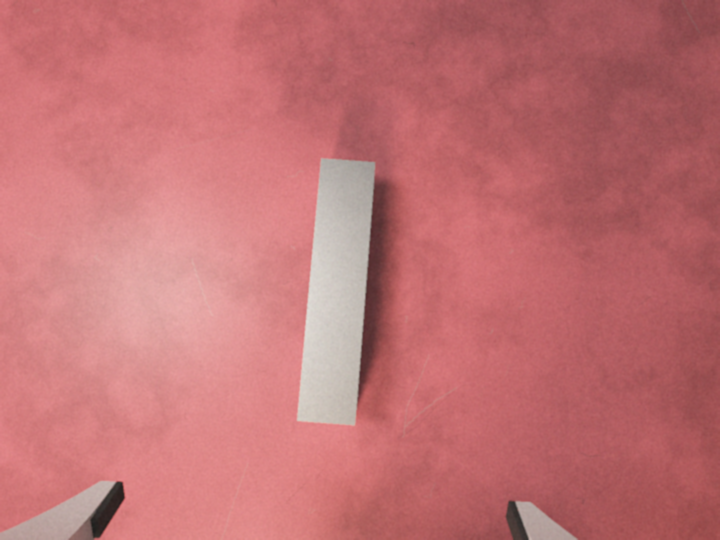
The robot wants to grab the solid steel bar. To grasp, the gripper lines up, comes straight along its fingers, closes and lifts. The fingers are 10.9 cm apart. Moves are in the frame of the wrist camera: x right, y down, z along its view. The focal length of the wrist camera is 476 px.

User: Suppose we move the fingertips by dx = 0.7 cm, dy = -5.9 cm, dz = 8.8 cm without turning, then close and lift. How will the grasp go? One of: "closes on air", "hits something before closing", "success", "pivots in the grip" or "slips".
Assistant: success

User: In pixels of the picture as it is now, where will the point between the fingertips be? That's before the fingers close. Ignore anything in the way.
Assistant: [348, 282]

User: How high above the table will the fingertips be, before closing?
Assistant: 2.4 cm

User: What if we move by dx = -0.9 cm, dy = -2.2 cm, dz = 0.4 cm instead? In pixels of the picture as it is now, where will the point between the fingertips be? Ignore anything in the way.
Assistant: [288, 415]

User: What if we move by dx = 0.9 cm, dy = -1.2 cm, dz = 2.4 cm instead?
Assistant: [348, 427]

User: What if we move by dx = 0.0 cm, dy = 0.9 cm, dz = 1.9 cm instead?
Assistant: [321, 497]

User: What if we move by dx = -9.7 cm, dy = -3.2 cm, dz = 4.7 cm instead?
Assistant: [72, 357]

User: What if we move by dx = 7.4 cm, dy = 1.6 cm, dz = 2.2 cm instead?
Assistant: [543, 513]

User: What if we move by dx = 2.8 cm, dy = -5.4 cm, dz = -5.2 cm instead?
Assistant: [449, 331]

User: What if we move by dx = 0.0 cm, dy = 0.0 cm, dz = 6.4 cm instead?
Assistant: [329, 425]
